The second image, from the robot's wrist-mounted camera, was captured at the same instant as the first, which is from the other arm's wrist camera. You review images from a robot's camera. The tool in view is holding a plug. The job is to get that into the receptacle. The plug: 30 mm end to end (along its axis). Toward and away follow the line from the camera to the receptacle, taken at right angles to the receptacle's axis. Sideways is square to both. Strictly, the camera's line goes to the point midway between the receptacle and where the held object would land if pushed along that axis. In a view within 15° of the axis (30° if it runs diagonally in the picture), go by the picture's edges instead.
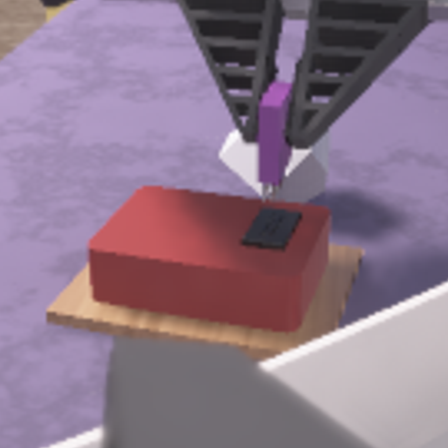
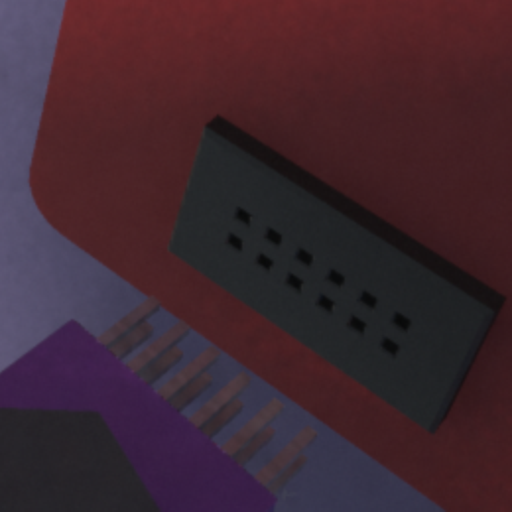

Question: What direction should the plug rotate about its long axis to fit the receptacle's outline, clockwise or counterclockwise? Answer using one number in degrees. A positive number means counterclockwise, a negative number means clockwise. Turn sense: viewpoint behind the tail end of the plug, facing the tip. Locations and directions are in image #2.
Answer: -1
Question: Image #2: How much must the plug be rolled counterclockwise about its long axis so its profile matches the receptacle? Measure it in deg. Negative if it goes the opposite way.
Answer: -1
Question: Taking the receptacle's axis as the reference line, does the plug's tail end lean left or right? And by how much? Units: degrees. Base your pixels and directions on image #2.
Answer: 5 degrees left
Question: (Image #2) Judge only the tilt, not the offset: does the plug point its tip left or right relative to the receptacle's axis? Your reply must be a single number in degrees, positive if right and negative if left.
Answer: 5
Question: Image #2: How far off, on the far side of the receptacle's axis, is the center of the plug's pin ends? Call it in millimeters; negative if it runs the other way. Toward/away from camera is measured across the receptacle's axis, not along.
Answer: 0.1
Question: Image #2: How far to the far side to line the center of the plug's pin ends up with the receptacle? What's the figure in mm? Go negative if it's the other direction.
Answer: -0.1
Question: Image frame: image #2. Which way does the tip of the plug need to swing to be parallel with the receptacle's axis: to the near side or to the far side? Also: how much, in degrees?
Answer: 4 degrees to the far side
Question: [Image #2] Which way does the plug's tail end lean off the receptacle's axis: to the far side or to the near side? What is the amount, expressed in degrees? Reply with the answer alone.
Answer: 4 degrees to the far side
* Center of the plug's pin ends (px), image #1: (273, 189)
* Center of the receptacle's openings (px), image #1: (272, 224)
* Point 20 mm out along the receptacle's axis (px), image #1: (273, 160)
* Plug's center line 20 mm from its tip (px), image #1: (275, 126)
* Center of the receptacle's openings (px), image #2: (314, 281)
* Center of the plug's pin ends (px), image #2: (226, 378)
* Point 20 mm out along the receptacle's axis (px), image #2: (146, 464)
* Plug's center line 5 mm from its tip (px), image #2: (175, 423)
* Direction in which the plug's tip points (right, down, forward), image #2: [0.67, -0.33, 0.66]
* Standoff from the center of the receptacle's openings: 11.2 mm
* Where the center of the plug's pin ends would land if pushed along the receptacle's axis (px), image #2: (314, 282)
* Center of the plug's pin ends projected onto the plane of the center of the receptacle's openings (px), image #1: (272, 224)
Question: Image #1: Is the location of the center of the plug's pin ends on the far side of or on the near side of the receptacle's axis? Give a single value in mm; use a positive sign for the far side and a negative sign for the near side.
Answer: 0.0
